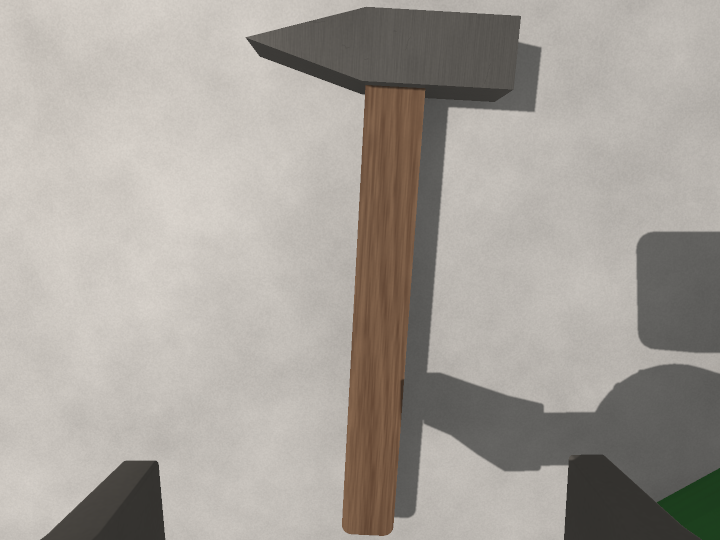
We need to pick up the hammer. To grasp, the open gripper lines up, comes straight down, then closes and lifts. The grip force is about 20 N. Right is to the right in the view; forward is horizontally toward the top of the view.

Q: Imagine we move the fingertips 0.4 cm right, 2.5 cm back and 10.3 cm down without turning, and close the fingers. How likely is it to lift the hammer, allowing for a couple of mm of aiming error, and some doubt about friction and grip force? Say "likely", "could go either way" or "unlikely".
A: could go either way

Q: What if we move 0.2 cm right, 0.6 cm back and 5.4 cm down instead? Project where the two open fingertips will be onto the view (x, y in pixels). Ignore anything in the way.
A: (243, 411) and (494, 407)

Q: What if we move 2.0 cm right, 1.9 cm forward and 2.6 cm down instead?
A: (290, 364) and (612, 359)

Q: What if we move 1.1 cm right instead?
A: (220, 511) and (623, 506)

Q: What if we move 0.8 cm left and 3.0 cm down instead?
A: (177, 433) and (480, 428)
